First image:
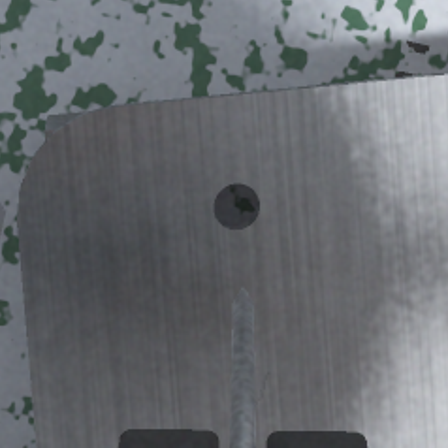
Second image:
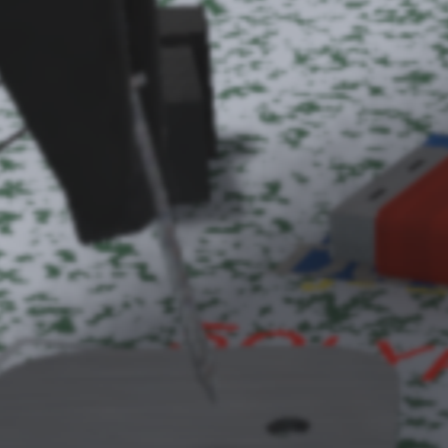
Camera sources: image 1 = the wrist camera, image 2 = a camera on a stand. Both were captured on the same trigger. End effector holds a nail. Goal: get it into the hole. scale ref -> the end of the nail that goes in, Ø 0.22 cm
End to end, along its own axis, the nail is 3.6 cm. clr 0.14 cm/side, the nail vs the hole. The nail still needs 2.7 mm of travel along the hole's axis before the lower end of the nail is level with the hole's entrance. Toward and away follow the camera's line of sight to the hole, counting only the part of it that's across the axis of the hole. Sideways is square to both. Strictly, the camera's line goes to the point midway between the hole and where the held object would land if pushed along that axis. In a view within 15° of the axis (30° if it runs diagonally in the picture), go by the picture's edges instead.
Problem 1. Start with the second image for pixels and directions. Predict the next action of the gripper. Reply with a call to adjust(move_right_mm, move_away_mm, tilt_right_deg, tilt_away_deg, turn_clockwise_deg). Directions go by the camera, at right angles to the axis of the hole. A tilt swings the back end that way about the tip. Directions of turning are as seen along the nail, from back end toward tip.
adjust(7.8, -1.3, 11, -12, 0)
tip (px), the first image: (243,288)
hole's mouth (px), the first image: (236,206)
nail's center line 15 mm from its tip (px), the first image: (242,380)
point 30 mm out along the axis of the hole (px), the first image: (301,302)
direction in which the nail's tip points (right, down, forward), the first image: [0.02, -0.26, 0.96]
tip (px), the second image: (215,404)
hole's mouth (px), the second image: (288,427)
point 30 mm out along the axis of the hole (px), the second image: (270,165)
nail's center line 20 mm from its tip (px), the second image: (164,228)
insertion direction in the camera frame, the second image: [0.04, 0.86, 0.51]
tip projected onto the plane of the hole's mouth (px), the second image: (217,427)
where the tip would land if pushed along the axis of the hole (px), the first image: (238,280)
